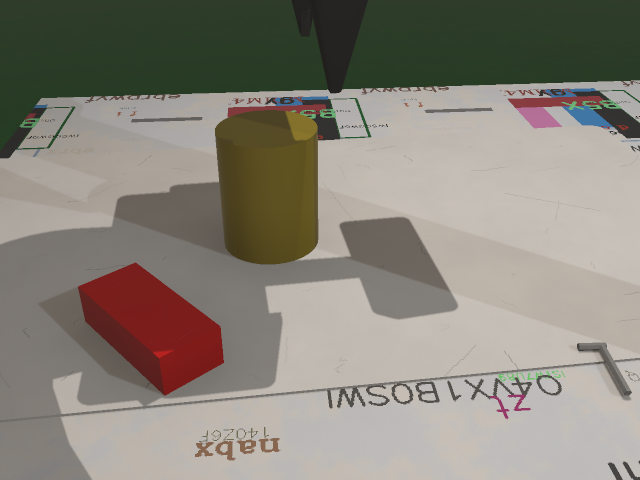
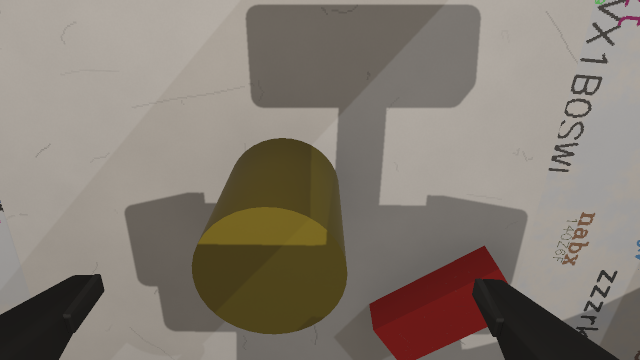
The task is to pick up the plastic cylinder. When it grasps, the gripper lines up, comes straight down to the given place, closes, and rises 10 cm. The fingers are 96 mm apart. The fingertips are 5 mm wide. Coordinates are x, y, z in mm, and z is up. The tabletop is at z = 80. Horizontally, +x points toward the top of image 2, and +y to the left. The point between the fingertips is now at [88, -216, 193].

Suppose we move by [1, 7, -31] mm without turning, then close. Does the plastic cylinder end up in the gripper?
No
